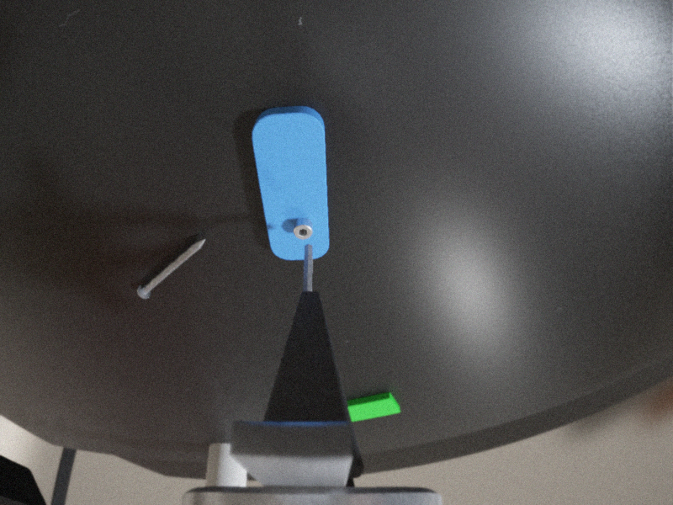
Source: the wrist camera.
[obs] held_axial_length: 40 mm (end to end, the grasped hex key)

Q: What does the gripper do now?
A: Move the grasped hex key 0.28 cm left and 0.09 cm to the far side. Then slide it straight in.
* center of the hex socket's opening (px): (302, 232)
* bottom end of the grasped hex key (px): (308, 246)
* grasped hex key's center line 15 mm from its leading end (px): (308, 271)
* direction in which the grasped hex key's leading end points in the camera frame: [-0.03, -0.68, 0.73]
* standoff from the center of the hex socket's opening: 1.05 cm
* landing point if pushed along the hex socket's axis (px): (309, 231)
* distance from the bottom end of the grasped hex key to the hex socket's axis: 0.30 cm
